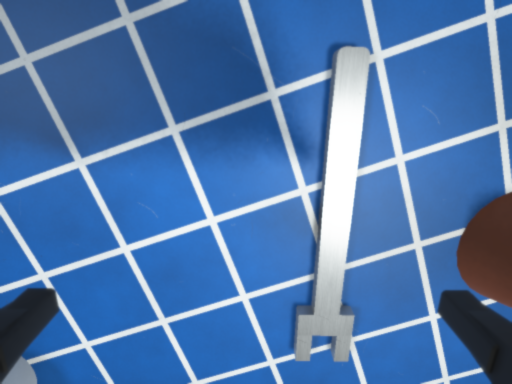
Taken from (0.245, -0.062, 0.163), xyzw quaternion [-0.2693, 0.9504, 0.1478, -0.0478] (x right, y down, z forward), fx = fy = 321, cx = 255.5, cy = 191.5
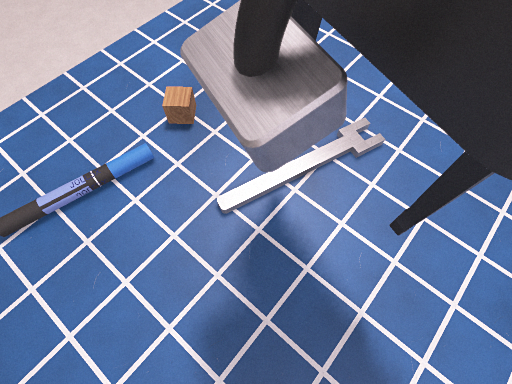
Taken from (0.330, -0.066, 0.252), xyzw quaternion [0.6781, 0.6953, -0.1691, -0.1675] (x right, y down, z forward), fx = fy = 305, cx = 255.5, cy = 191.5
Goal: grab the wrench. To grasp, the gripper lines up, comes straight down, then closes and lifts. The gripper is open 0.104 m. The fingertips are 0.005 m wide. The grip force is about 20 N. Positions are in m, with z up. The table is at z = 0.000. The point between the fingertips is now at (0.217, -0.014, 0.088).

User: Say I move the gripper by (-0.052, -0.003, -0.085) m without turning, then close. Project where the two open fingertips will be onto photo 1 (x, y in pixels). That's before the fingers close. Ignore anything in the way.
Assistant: (239, 240) and (427, 242)

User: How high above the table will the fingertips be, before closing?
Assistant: 0.003 m

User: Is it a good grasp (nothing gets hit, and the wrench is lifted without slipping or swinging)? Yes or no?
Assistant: Yes

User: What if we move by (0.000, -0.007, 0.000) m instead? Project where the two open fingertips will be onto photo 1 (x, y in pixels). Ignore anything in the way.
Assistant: (68, 280) and (455, 282)
